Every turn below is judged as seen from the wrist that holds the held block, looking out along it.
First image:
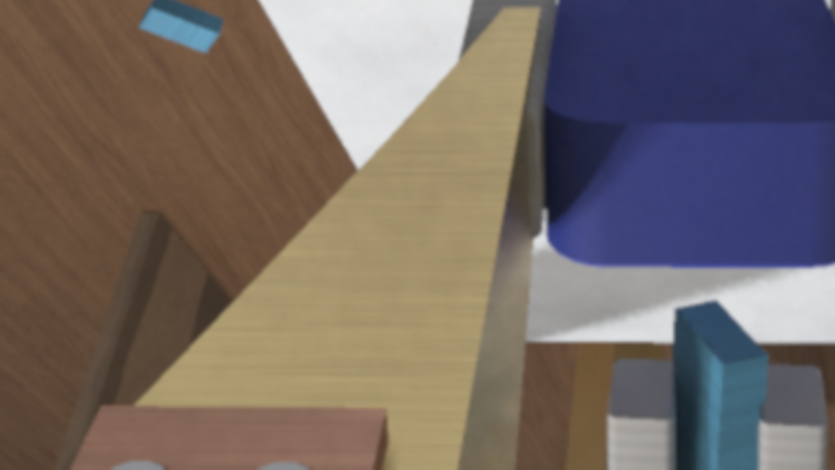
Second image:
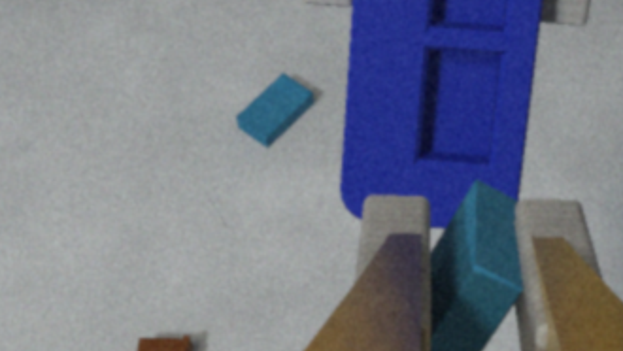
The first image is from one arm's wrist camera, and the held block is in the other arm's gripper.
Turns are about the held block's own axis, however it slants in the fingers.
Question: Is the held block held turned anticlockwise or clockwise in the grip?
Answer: Clockwise
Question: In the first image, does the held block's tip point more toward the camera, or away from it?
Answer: Toward
